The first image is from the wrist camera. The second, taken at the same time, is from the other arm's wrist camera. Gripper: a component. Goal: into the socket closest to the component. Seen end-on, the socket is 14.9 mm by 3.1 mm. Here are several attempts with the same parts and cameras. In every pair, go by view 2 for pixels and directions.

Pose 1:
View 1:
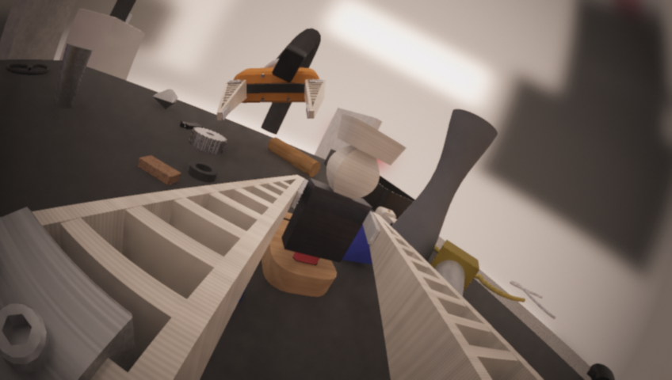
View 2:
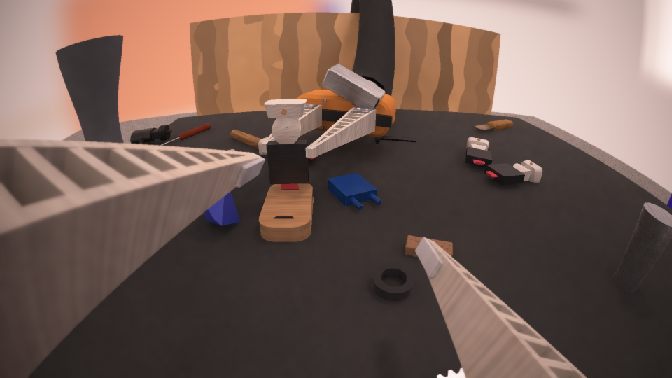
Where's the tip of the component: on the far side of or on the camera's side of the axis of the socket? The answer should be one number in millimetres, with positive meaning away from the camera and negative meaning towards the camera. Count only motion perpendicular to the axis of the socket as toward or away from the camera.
0
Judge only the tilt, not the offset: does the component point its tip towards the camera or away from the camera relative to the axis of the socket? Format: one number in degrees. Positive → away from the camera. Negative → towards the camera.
0
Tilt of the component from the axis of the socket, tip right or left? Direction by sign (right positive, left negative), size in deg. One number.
0
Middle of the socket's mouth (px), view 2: [290, 188]
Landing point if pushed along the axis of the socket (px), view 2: [290, 188]

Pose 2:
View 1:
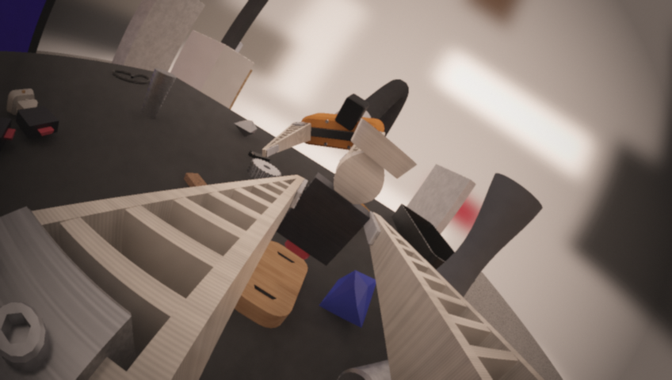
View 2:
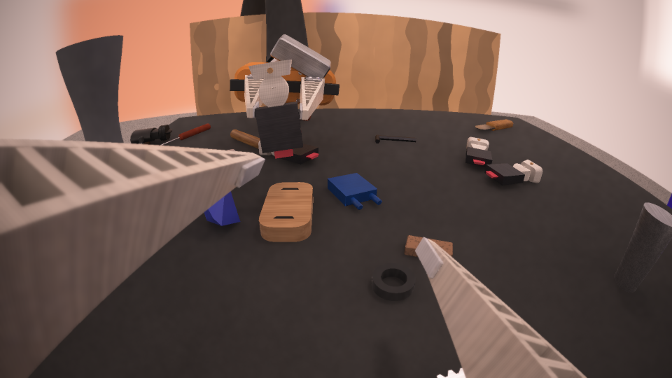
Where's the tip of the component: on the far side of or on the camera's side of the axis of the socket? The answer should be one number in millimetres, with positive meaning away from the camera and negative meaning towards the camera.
-5
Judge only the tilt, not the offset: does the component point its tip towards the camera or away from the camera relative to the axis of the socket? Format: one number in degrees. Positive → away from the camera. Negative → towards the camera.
-2
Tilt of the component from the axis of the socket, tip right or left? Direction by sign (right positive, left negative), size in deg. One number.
6
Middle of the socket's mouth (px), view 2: [290, 188]
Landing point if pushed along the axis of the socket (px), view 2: [286, 191]

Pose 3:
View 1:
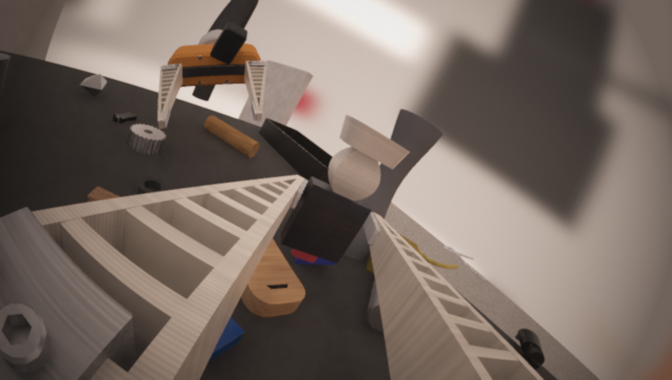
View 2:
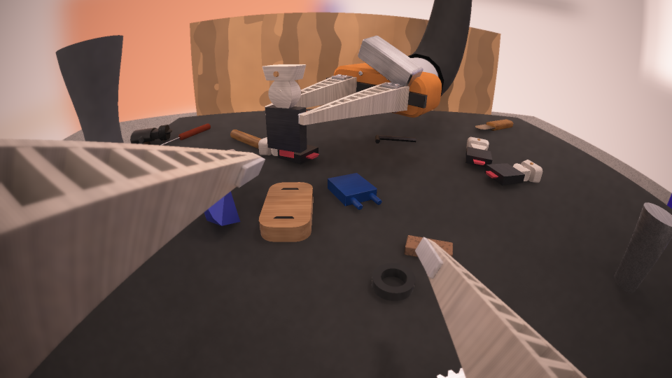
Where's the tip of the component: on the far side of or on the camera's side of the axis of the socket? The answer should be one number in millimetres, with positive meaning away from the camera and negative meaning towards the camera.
4
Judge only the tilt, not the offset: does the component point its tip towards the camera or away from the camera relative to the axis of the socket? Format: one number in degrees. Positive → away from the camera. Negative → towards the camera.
0
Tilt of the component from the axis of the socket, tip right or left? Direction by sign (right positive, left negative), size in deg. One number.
0
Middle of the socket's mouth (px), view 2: [290, 188]
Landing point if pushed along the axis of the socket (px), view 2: [289, 186]

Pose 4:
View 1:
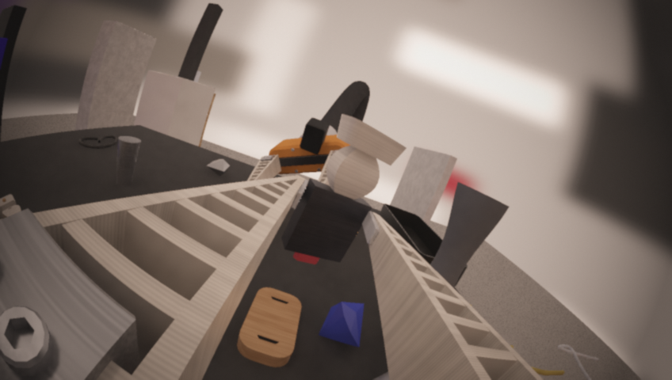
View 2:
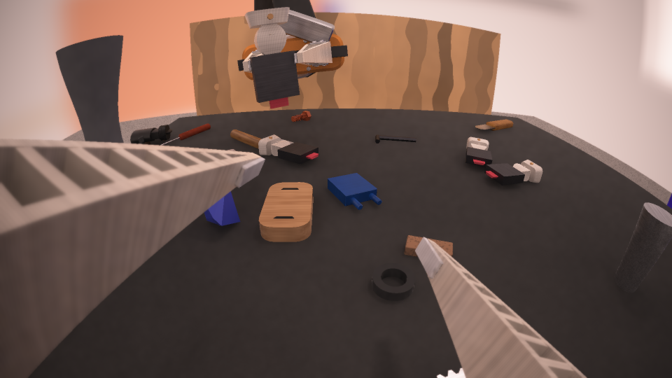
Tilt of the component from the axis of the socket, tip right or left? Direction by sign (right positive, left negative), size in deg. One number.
6
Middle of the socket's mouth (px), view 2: [290, 188]
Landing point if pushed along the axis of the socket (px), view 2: [284, 188]
